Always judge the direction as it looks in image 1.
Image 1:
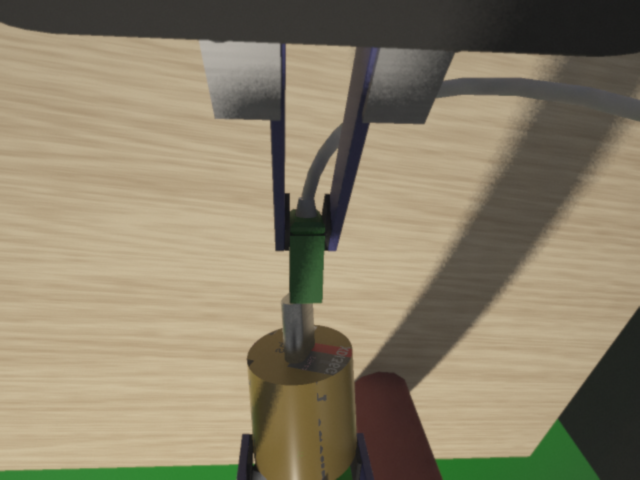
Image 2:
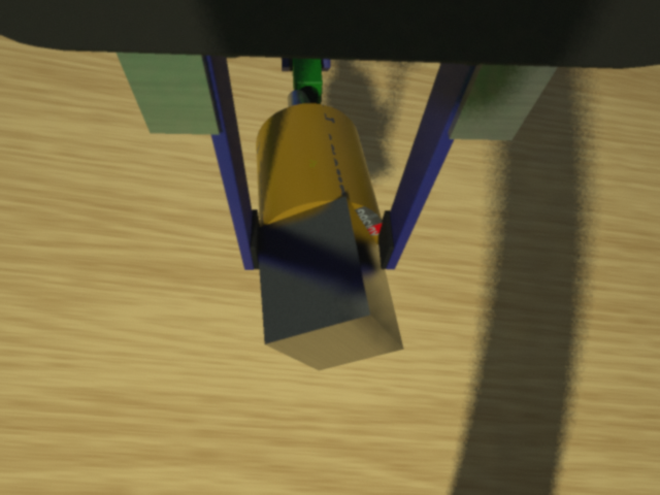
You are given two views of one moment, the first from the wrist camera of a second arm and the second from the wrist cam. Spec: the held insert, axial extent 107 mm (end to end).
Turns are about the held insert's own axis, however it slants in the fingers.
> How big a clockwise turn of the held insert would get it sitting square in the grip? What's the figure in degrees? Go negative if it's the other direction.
-25
